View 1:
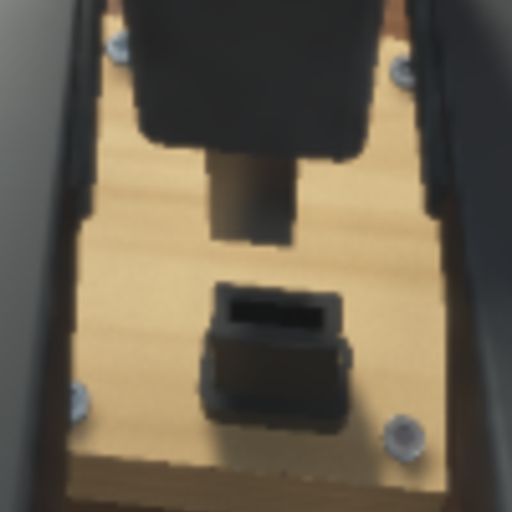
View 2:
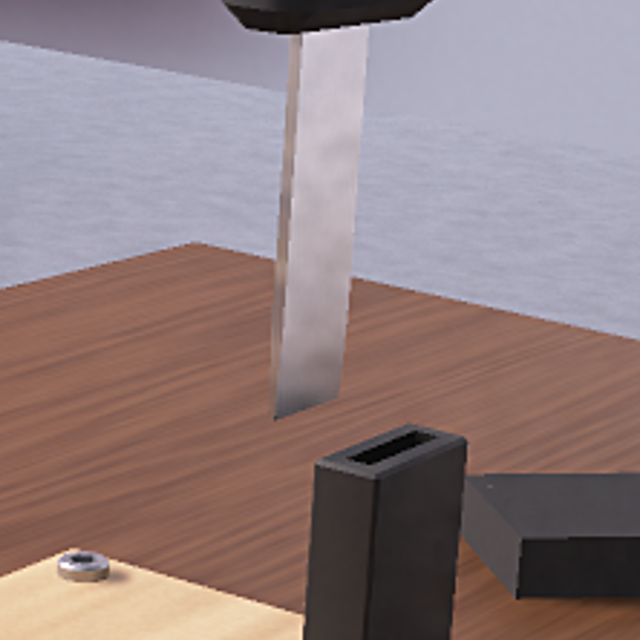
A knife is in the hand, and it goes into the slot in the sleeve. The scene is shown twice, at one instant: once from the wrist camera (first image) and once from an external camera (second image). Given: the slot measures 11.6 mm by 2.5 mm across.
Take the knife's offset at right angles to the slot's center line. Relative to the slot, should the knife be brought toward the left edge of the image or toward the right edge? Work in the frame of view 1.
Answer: It should be brought toward the right edge.

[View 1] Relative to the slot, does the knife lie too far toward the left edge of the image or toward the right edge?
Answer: It lies too far toward the left edge.

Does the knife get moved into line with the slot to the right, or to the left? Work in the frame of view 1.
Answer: right

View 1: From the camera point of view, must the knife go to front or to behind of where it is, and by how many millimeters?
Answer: To front, 7.3 mm
